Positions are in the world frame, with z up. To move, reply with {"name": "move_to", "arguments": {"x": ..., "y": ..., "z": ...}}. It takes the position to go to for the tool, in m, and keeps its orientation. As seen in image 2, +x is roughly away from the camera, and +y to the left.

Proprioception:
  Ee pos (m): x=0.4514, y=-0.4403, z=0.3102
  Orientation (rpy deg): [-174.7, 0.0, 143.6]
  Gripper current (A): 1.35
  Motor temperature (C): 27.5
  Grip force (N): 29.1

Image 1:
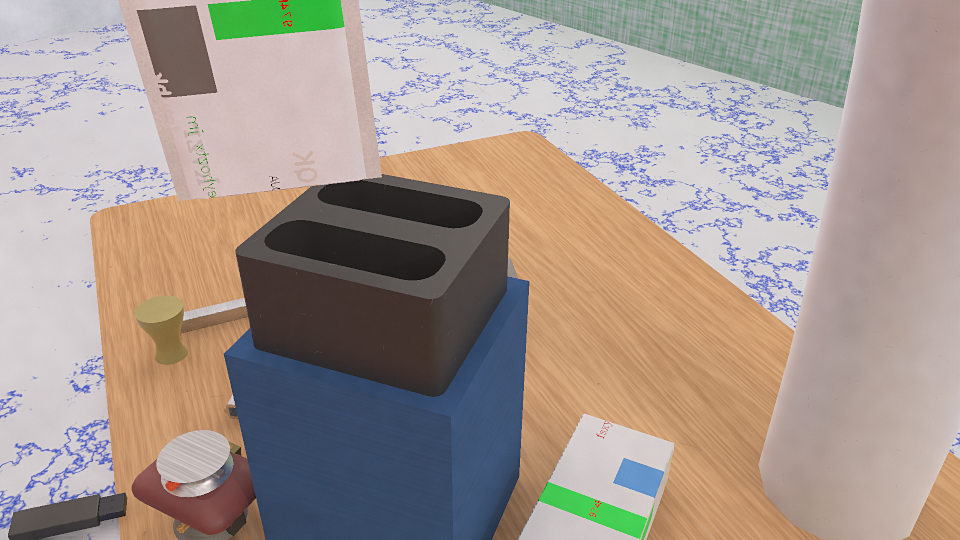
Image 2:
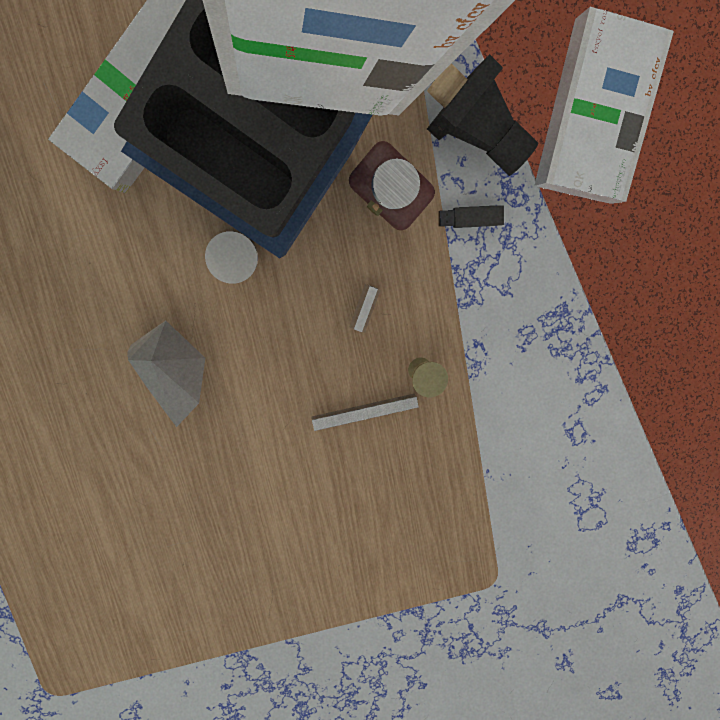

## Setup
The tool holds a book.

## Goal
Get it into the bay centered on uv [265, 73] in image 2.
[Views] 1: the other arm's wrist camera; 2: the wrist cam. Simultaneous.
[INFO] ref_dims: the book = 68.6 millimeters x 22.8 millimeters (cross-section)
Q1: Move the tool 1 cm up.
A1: {"name": "move_to", "arguments": {"x": 0.4514, "y": -0.4403, "z": 0.3202}}
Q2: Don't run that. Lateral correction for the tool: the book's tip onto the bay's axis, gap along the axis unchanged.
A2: {"name": "move_to", "arguments": {"x": 0.4606, "y": -0.4188, "z": 0.3102}}
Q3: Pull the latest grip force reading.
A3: 29.1 N
